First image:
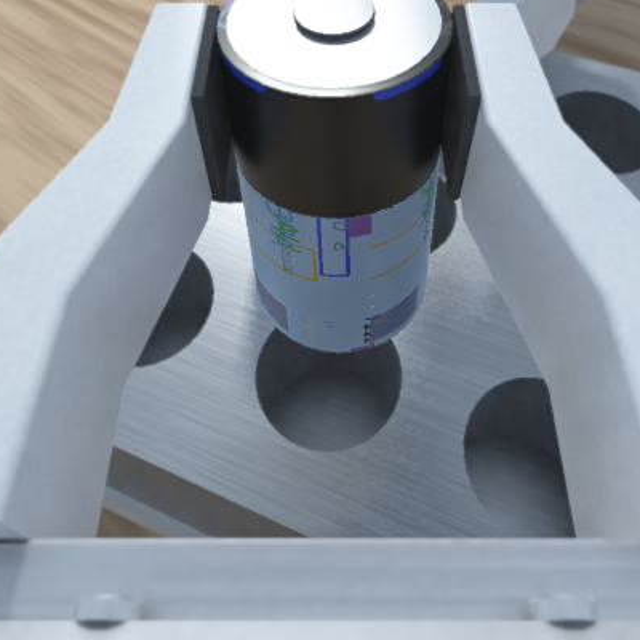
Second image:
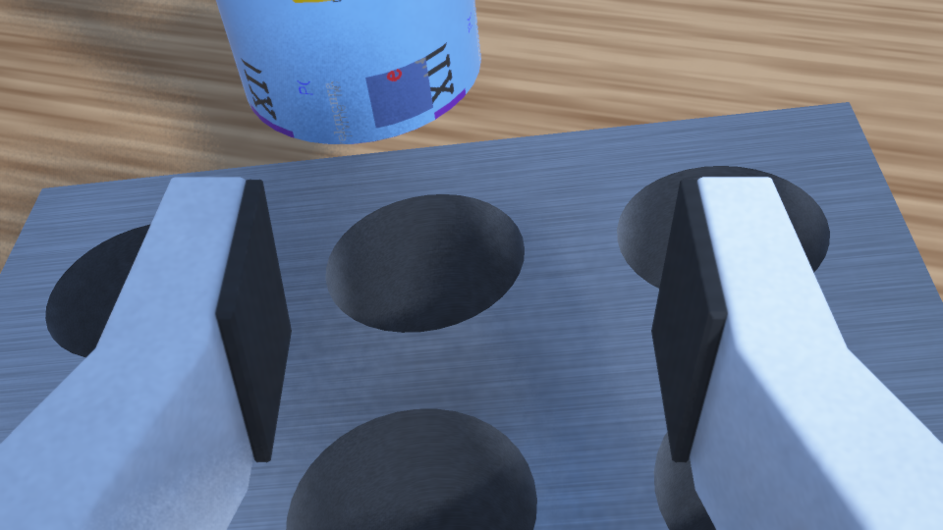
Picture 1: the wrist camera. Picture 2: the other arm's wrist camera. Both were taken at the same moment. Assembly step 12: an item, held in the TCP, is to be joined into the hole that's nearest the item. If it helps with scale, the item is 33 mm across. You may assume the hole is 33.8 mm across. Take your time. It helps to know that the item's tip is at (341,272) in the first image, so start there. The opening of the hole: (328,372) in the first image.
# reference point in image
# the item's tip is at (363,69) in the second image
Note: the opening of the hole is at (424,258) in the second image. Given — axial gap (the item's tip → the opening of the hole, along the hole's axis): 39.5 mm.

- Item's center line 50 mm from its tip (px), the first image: (335,76)
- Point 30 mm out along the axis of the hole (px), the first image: (326,308)
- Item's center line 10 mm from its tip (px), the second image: (350,7)
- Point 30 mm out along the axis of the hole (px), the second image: (391,110)
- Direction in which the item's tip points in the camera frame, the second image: [0.10, 0.69, 0.72]
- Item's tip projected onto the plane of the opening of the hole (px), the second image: (412,273)
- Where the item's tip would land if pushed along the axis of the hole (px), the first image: (341,361)
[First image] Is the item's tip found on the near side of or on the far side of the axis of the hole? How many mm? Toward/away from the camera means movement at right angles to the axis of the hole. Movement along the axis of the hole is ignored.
Far side, 2.4 mm
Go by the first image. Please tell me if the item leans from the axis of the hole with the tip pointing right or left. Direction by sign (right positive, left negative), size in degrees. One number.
1
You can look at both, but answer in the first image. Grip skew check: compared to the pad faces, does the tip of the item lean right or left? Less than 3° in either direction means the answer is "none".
none
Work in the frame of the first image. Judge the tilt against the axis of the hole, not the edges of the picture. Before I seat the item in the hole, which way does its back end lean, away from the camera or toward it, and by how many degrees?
Away from the camera, by 4 degrees.
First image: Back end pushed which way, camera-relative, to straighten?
Toward the camera.
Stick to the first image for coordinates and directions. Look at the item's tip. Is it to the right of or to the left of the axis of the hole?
Right
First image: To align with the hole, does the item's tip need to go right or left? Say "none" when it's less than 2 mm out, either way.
Left
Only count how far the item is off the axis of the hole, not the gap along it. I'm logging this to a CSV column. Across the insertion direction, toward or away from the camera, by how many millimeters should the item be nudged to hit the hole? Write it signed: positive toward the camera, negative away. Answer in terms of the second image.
-3.0
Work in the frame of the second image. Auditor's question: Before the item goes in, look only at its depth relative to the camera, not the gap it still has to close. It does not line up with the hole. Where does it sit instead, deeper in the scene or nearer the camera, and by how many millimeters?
Nearer the camera, 3.0 mm
